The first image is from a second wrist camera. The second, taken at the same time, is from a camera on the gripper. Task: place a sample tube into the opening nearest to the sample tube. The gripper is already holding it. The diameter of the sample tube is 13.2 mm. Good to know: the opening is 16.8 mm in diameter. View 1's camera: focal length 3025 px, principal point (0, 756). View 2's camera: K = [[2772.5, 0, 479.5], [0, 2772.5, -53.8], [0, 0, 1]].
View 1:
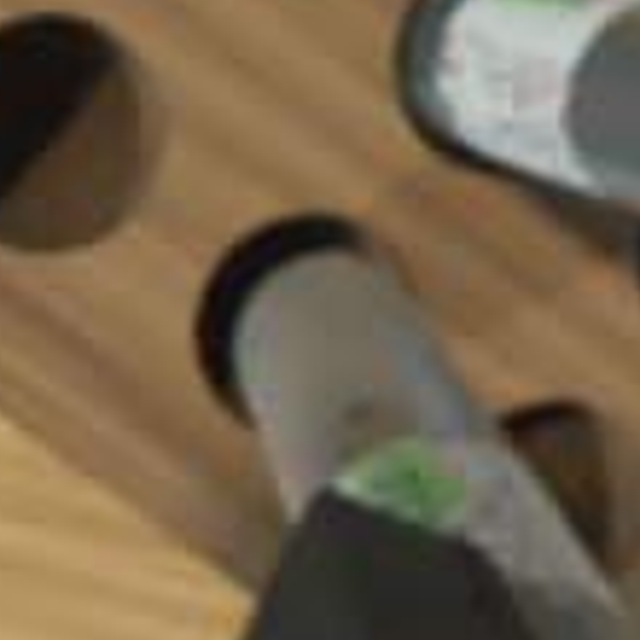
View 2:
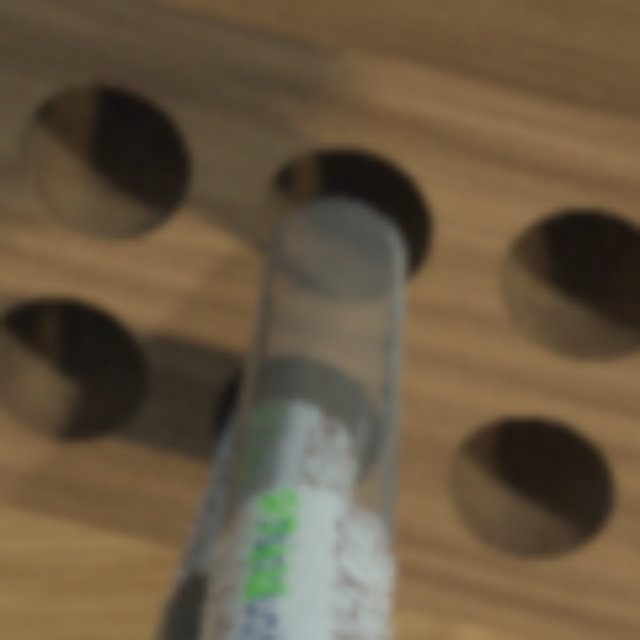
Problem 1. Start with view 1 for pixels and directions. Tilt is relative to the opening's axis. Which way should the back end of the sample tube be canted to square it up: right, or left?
It should be canted right.
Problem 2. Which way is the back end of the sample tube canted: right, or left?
It's canted left.
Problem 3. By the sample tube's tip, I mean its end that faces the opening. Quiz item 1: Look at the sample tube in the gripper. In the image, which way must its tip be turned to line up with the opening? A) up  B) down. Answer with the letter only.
B
